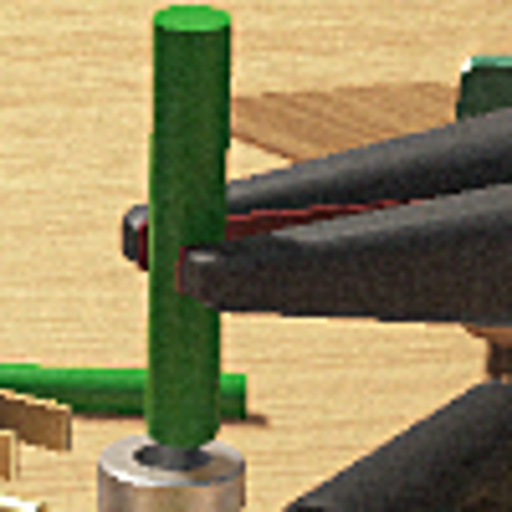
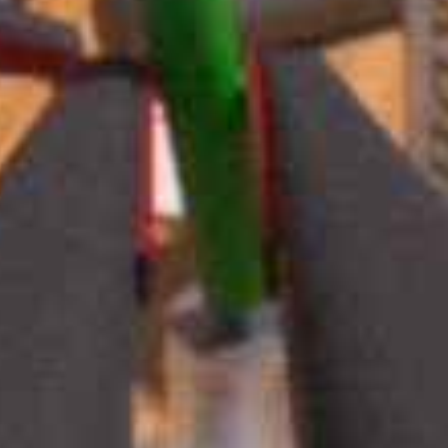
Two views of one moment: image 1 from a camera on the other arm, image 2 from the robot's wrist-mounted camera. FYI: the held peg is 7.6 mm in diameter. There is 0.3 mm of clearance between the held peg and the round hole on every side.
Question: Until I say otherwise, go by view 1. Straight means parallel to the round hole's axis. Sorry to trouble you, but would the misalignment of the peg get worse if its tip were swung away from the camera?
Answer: Yes

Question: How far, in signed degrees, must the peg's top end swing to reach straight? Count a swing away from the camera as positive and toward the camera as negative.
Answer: +11°

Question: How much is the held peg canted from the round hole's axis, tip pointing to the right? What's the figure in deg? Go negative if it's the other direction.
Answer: 1
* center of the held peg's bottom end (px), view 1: x=182, y=429
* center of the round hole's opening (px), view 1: x=172, y=456
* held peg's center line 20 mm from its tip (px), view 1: x=186, y=254
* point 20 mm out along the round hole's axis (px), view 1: x=178, y=271
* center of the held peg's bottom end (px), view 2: x=242, y=290
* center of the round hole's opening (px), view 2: x=246, y=314
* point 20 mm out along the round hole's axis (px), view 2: x=241, y=118
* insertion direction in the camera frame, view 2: [0.04, 0.95, 0.31]
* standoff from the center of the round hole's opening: 3 mm
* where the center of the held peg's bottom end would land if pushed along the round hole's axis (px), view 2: x=243, y=320
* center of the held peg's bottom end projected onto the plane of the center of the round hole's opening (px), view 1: x=181, y=456
